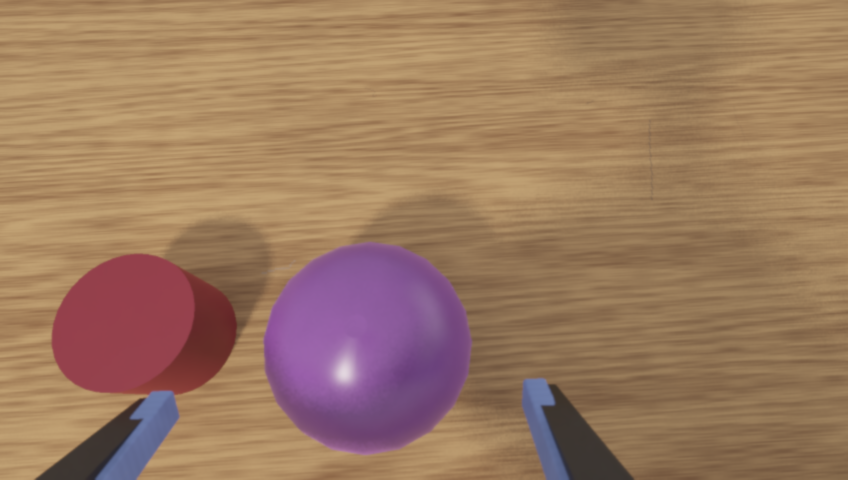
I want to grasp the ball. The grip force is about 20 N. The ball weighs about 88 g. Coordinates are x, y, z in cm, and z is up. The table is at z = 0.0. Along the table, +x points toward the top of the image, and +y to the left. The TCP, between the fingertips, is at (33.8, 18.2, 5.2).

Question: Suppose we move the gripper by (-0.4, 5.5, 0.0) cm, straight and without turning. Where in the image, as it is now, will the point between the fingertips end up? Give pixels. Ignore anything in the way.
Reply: (144, 414)

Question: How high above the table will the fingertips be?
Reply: 5.2 cm

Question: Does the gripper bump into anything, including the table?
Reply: Yes.
